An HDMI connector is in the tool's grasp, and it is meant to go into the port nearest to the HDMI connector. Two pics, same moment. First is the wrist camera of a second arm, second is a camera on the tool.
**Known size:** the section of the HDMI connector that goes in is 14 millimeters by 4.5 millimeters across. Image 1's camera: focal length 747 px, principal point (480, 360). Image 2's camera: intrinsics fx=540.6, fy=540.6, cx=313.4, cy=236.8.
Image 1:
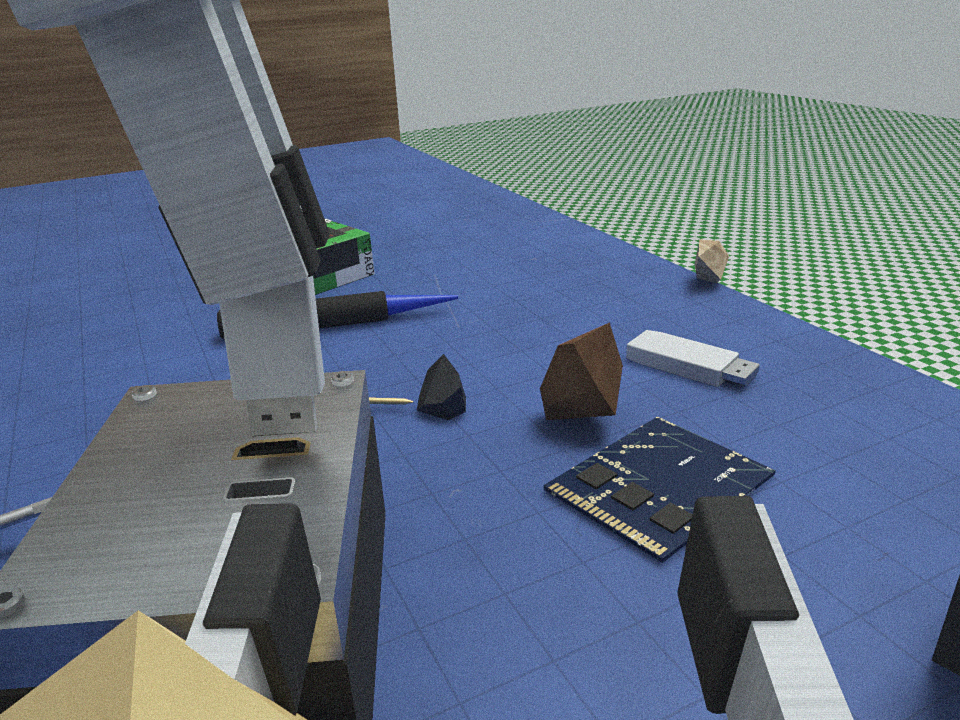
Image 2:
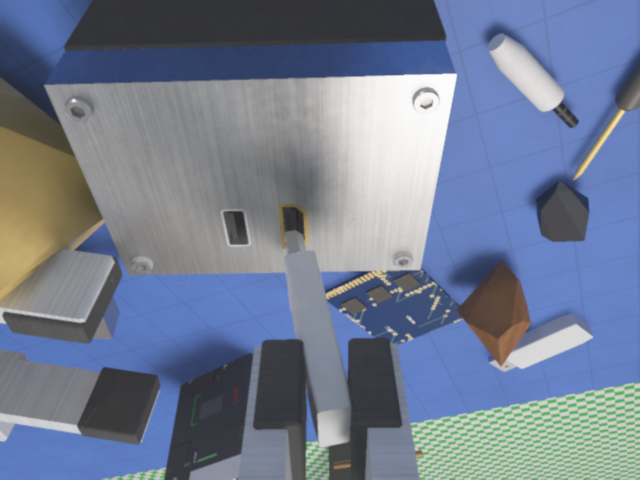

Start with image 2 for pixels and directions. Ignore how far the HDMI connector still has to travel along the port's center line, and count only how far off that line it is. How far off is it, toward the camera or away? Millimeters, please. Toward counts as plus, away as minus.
-3.5 mm
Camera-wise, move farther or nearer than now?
Nearer
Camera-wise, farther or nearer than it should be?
Farther
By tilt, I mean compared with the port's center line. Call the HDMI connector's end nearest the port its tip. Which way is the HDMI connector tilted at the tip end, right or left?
Left
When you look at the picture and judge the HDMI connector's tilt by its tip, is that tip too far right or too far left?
The tip is too far left.
